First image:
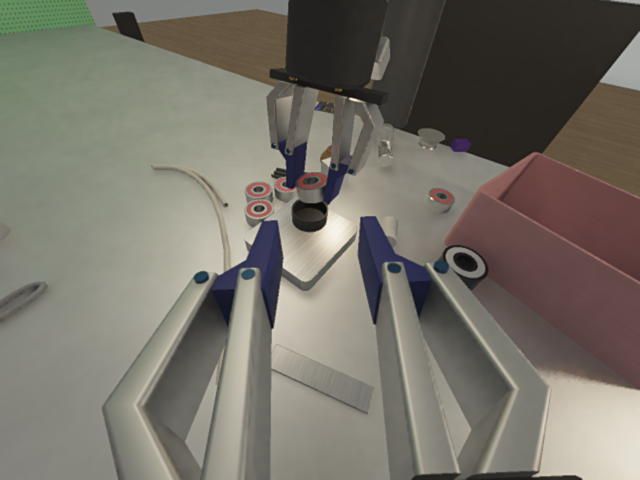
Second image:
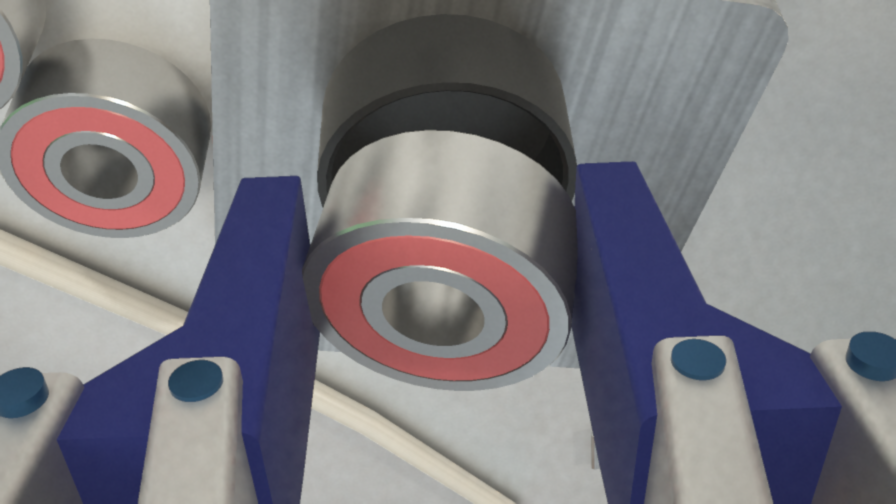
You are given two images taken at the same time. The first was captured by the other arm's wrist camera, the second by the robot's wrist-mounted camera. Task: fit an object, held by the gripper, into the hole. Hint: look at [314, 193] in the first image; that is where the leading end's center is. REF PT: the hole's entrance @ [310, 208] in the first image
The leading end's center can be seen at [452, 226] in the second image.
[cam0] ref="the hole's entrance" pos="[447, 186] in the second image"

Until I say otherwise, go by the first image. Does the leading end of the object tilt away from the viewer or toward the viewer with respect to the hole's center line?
Toward

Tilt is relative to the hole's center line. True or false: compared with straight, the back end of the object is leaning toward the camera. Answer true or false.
false

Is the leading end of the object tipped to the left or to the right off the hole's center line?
Right

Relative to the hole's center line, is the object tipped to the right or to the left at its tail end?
Left

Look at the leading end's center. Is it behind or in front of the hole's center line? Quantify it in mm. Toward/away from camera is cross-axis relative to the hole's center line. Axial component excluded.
Behind, 6 mm

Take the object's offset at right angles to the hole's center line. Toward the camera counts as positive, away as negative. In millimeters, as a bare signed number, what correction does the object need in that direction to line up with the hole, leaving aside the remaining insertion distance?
6
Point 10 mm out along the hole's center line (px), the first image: [310, 200]
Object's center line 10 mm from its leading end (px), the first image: [312, 184]
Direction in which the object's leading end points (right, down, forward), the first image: [0.12, 0.71, 0.70]
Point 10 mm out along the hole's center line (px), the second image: [450, 238]
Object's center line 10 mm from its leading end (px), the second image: [438, 288]
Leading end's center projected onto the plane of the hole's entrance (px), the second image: [448, 148]
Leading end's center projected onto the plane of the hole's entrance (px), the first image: [313, 204]
